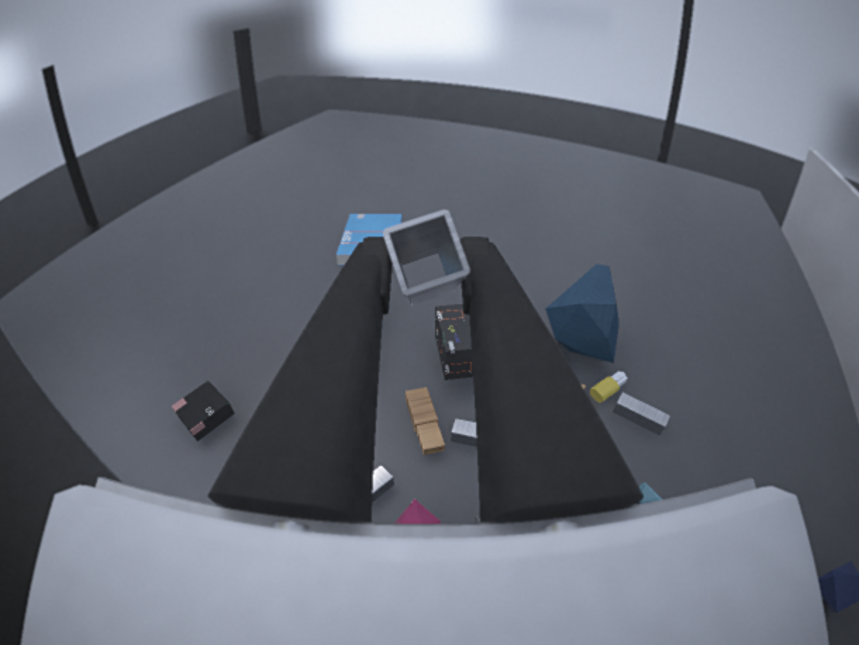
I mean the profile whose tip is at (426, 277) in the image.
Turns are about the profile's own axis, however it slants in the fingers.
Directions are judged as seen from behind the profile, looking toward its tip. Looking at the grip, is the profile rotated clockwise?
No
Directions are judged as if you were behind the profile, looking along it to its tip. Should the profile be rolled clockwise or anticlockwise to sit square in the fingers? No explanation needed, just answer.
Clockwise
